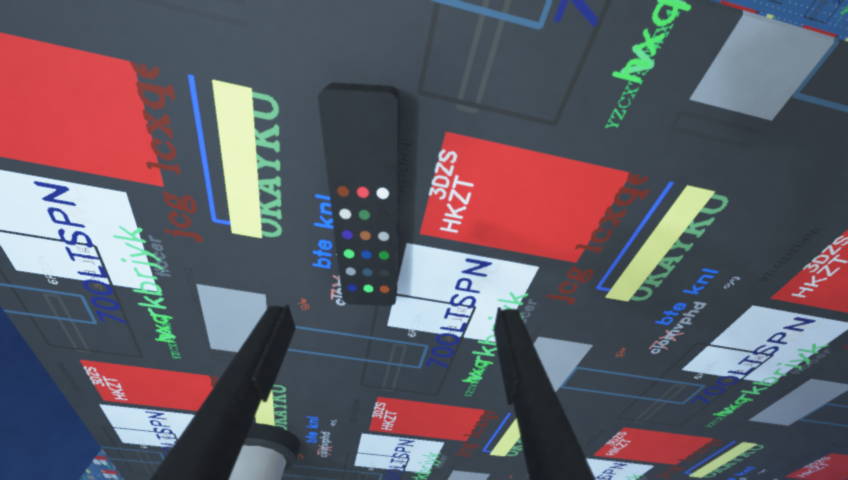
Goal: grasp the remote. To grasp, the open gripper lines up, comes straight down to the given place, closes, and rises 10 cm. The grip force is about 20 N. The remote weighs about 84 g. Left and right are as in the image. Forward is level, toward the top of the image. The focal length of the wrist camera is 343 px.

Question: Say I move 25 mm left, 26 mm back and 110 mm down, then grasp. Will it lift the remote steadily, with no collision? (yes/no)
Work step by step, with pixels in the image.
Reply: Open fingertips: (316, 215) and (425, 216)
Their height above the table: 9 mm
Way in: clear.
The fingers overlap it by 7 mm from their tips.
Width at the pads: 41 mm
Once gripped, the pads press on it head-on.
Weight: about 84 g
Center of mass: (366, 213), 1 mm horizontally from the middle of where it's gripped
The pads can hold that.
Answer: yes

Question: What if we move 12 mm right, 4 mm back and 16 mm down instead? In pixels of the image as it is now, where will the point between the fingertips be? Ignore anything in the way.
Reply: (426, 295)

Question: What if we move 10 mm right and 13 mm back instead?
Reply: (423, 341)

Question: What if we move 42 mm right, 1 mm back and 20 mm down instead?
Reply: (501, 283)

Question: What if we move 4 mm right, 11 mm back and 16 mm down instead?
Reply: (407, 307)
